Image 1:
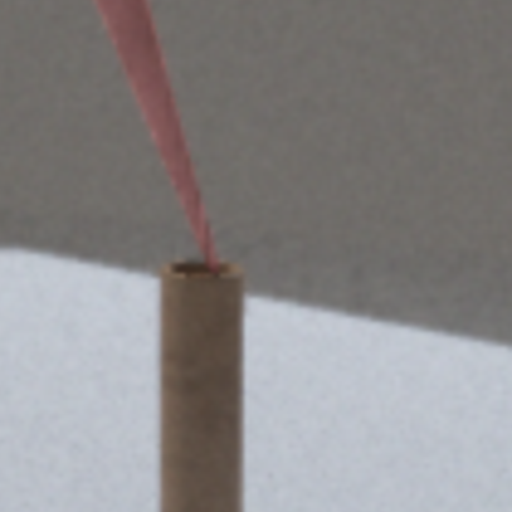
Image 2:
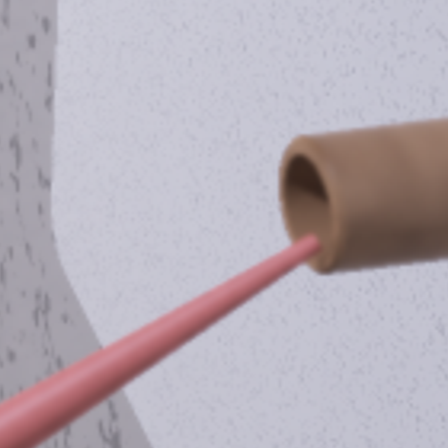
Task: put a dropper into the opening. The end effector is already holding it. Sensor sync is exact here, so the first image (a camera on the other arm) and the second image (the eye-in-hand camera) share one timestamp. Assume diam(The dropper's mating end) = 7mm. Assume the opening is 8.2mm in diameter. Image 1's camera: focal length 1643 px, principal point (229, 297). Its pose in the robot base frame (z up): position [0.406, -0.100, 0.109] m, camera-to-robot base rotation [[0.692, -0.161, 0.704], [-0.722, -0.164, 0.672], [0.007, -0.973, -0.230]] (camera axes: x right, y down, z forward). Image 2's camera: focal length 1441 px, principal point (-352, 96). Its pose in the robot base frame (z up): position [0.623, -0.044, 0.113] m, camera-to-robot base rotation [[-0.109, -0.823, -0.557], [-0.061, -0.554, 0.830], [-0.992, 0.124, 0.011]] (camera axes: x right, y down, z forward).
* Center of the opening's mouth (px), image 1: (201, 268)
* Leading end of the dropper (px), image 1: (215, 269)
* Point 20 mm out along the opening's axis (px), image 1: (202, 108)
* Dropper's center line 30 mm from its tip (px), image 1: (144, 66)
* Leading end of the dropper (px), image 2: (317, 242)
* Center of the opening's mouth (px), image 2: (306, 205)
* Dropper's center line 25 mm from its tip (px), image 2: (36, 414)
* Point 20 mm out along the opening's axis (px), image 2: (49, 237)
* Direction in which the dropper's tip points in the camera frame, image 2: [0.80, -0.57, -0.19]
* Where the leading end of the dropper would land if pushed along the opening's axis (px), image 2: (323, 241)
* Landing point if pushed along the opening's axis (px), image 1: (214, 273)
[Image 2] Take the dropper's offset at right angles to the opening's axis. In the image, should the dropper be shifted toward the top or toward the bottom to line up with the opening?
Toward the top
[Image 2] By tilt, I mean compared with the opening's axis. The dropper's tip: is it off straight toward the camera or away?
Toward, by 16°.
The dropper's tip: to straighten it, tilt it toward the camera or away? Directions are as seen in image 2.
Away, by 16°.
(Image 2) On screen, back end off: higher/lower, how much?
Lower, 26°
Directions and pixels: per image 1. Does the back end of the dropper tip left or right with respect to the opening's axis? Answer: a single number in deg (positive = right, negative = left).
-16
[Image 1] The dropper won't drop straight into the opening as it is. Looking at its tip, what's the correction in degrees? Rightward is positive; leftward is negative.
-16°
